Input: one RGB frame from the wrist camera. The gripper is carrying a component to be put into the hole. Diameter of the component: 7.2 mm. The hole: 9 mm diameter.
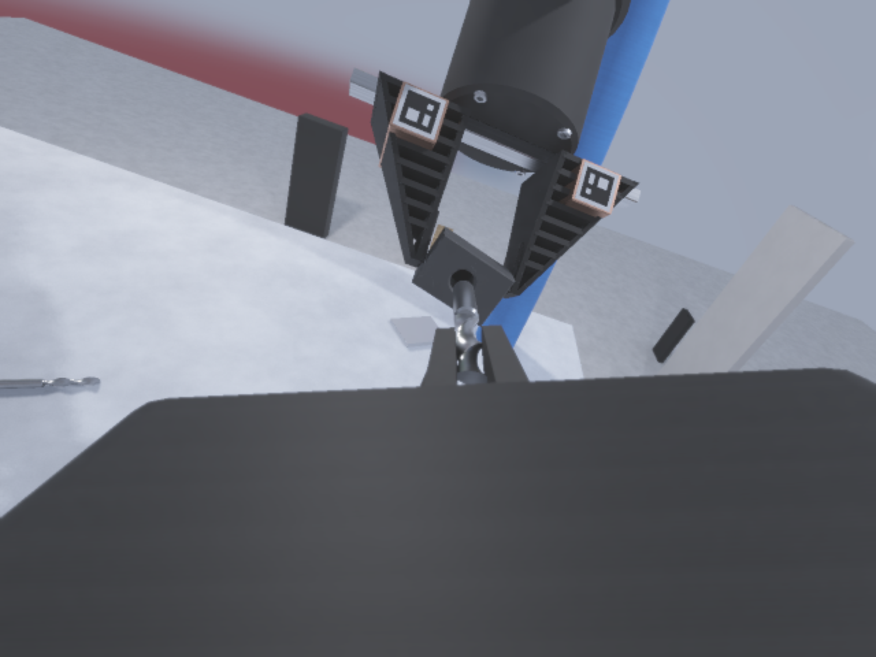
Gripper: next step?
It's lined up and straight, so slide it straight in.
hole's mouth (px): (462, 282)
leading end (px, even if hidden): (463, 289)
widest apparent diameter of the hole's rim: 24 px
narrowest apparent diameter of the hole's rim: 23 px
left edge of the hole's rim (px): (450, 283)
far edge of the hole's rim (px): (463, 293)
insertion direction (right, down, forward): [0.03, -0.35, 0.94]
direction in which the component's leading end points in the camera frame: [0.03, -0.35, 0.94]
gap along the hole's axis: 10 mm
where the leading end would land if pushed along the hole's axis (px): (462, 282)
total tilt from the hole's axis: 0°
